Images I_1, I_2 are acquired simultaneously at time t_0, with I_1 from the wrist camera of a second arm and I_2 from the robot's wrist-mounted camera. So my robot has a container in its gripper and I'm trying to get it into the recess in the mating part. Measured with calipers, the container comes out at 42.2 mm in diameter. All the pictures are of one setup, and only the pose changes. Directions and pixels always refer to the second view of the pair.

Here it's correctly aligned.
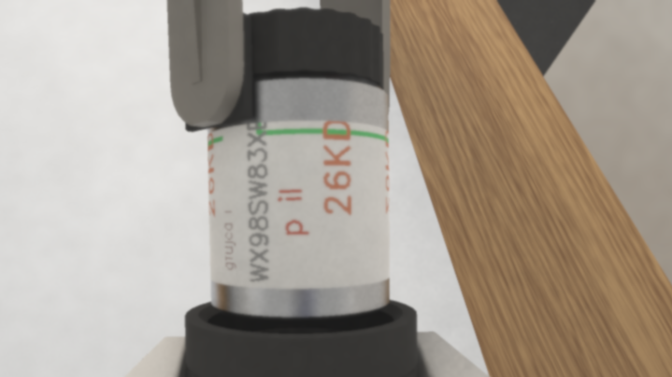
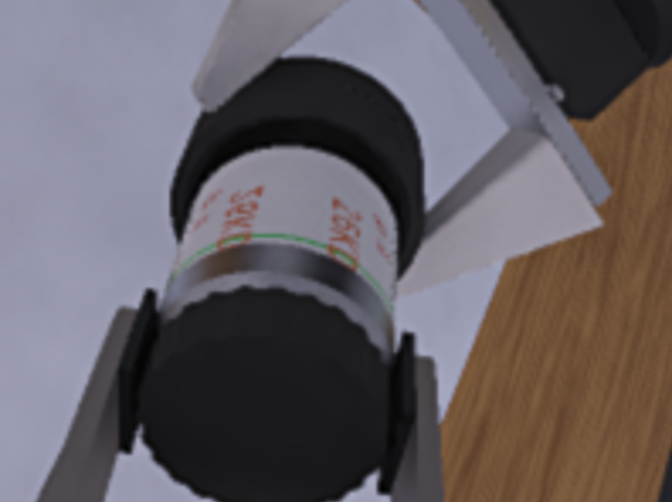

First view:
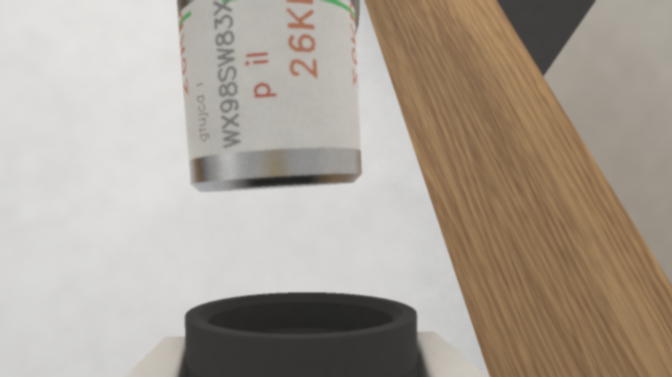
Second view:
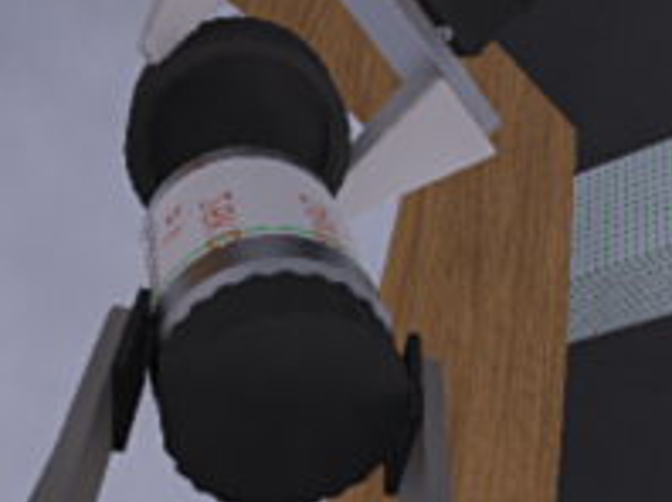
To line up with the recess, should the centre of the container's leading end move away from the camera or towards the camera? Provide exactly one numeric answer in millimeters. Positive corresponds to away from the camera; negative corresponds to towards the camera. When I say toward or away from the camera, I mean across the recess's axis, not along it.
-7
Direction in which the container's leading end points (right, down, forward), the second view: [-0.25, -0.53, 0.81]

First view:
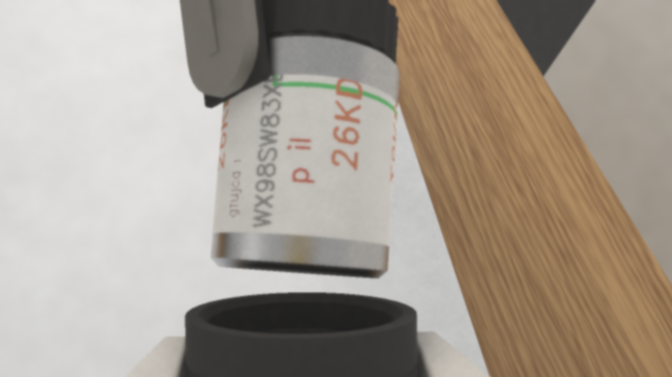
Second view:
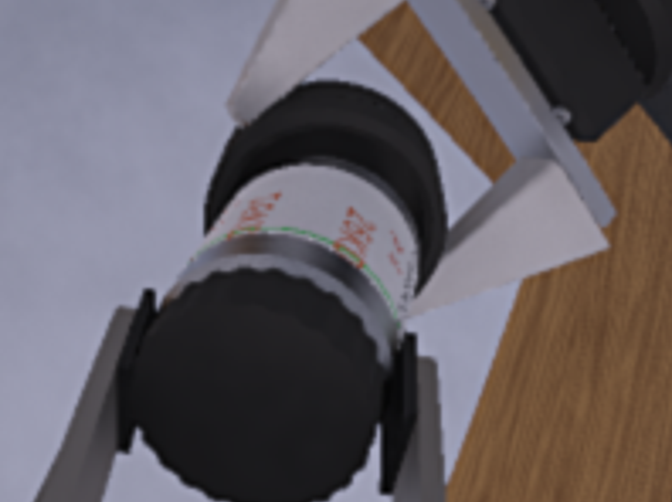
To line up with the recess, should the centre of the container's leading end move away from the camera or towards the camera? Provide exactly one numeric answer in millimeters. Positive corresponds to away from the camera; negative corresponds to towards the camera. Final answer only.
-1
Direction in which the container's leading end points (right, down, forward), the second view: [0.13, -0.48, 0.87]
